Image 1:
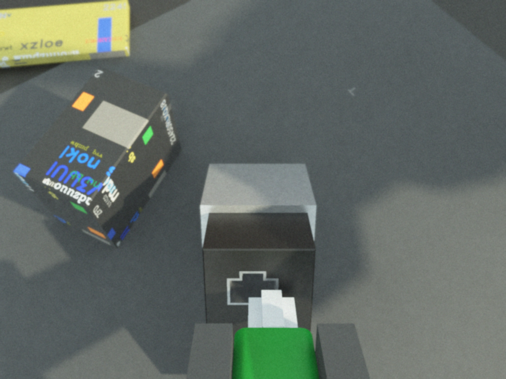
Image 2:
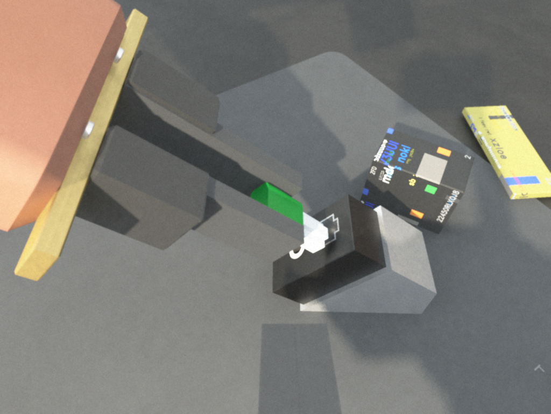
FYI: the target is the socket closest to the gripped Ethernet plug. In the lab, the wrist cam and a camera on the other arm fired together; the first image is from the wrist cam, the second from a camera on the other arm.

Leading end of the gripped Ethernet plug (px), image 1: (271, 307)
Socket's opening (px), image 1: (252, 291)
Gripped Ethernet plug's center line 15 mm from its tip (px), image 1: (273, 346)
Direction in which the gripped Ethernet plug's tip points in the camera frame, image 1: [0.00, -0.37, 0.93]
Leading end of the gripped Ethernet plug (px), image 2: (318, 238)
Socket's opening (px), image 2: (327, 230)
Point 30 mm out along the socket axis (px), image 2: (275, 202)
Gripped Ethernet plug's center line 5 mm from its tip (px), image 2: (310, 234)
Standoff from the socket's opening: 4 mm
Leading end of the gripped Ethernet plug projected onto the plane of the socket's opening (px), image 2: (324, 241)
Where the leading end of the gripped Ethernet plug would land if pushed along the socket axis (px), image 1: (270, 298)

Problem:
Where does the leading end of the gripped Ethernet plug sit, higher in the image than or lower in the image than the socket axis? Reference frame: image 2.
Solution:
Lower

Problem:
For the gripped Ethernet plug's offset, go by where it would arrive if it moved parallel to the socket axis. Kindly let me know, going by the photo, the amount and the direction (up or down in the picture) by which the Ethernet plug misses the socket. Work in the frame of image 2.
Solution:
Down, 5 mm

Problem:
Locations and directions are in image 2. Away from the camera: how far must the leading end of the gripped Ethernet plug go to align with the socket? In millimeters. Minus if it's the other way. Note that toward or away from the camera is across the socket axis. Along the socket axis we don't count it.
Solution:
2

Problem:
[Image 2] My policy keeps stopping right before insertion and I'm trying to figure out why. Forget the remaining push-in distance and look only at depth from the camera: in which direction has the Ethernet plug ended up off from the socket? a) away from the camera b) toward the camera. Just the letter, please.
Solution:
b

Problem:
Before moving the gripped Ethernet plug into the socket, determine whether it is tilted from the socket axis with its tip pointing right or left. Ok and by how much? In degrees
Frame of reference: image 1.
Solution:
0.2° right
